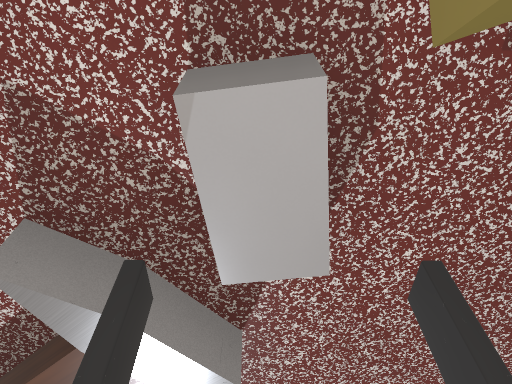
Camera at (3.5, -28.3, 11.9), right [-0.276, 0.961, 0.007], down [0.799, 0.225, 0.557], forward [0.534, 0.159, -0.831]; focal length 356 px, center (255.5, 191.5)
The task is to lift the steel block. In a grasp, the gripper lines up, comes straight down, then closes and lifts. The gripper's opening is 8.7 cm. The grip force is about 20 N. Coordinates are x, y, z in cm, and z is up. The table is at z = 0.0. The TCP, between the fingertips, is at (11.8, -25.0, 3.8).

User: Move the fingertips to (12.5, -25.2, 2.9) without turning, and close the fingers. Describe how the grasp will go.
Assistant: The fingers miss it, and close on air.

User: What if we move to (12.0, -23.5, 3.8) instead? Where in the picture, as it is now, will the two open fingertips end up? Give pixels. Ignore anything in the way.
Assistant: (193, 292) and (448, 292)

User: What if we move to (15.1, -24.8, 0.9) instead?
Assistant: (162, 280) and (357, 280)

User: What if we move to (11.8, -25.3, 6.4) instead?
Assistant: (113, 352) and (438, 352)

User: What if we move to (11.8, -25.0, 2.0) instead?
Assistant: (161, 243) and (395, 243)
